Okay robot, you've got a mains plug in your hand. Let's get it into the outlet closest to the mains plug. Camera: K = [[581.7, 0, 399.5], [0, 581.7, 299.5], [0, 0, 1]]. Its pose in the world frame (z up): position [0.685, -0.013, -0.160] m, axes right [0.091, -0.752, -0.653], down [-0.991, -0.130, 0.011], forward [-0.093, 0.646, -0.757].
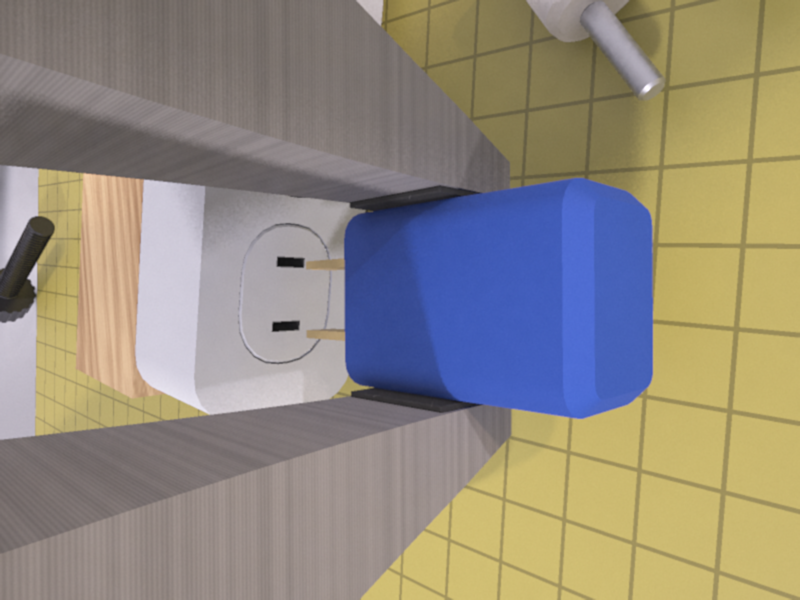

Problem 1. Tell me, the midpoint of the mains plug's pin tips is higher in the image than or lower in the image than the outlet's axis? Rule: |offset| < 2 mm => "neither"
neither
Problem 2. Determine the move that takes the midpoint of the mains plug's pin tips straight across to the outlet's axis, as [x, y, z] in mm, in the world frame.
[0.0, 0.0, 0.7]
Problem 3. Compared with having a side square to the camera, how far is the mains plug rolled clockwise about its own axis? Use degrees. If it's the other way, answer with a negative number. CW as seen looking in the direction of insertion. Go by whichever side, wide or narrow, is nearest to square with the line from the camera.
0
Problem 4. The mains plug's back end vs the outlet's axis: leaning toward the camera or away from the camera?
Toward
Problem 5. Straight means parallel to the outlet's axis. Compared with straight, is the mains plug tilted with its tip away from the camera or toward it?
It's tilted with its tip away from the camera.
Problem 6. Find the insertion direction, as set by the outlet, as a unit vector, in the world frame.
[0.00, 1.00, 0.00]
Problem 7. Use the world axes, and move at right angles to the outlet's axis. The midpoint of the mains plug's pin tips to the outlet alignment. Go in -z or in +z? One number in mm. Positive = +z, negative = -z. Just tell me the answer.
0.7
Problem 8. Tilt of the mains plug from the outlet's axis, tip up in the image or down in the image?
Down
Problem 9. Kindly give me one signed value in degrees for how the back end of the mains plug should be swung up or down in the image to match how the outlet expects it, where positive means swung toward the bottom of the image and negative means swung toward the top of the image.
+7°
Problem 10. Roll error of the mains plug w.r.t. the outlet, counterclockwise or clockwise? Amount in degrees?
0°
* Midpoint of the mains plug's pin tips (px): (318, 299)
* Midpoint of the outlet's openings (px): (288, 294)
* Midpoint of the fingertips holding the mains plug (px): (467, 298)
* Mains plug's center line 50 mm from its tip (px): (554, 298)
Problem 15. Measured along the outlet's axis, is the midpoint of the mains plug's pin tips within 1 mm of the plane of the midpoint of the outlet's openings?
No
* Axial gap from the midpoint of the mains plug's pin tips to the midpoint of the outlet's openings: 8.2 mm
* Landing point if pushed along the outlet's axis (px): (291, 294)
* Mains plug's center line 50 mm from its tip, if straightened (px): (565, 348)
